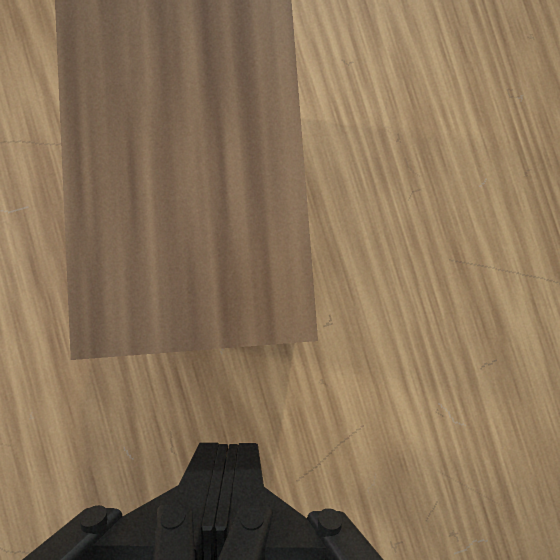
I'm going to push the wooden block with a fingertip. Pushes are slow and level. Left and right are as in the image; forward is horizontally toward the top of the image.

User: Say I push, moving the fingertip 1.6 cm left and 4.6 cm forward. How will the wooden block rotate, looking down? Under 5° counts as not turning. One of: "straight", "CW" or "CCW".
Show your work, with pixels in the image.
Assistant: The push goes from [228, 475] to [170, 302].
In the image, it goes mostly up.
The center of mass is at [207, 201].
The push's line passes left of the center of mass.
Pushing up, left of the center of mass, turns it clockwise.
Answer: CW

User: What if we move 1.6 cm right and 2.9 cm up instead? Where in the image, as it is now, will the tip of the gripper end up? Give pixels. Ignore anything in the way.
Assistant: [296, 551]

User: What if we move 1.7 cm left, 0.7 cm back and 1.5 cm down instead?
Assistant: [179, 476]

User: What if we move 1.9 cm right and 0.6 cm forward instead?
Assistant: [300, 451]
